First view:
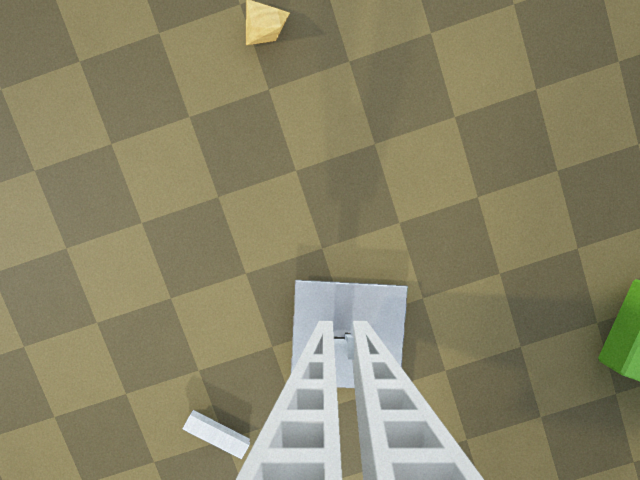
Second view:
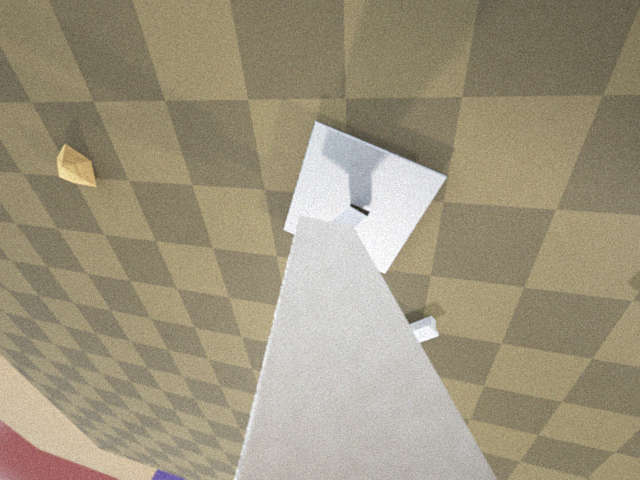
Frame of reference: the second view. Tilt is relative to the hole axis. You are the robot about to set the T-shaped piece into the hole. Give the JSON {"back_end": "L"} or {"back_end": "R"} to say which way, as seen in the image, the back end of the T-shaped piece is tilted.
{"back_end": "L"}
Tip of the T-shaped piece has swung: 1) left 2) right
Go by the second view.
2
